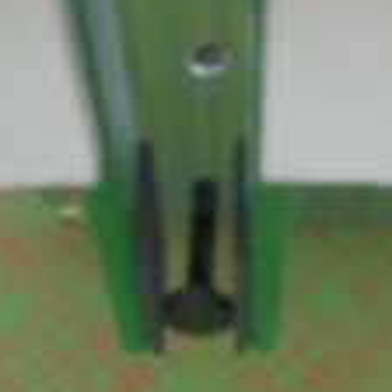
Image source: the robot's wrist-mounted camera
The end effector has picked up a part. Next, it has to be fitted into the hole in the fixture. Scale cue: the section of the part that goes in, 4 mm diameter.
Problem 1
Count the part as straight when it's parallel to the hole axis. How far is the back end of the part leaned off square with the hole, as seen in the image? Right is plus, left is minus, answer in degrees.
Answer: -2°
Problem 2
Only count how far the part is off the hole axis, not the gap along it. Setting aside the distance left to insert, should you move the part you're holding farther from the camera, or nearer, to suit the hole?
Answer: Nearer
